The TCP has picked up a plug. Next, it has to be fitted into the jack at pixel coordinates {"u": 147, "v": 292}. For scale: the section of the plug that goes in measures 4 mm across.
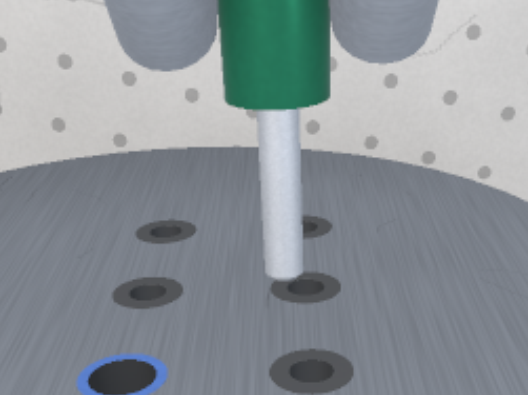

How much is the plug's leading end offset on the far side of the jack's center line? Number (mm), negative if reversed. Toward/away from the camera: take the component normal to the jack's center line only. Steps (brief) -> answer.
Tip at (284, 275), jack at (147, 292)
Gap along the axis ≈ 5.5 mm
Pushed straight in, it lands at (286, 322)
Its miss has a component of 40.6 px towards the camera
Scale that way ≈ 4.07 px/mm
Offset = 40.6 / 4.07 = 10.0 mm
So: -10.0
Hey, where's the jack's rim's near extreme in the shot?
(147, 300)
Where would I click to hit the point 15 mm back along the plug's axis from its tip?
(278, 130)
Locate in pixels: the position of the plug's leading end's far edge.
(283, 270)
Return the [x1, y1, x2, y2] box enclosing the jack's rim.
[128, 284, 166, 301]
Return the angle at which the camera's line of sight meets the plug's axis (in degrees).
65
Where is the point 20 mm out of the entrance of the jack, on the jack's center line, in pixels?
(123, 118)
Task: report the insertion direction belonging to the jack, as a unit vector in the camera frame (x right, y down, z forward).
[0.03, 0.83, 0.55]
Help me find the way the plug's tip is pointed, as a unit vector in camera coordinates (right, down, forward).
[0.03, 0.84, 0.54]
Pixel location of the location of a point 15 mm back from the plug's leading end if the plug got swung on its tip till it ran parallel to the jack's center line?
(279, 130)
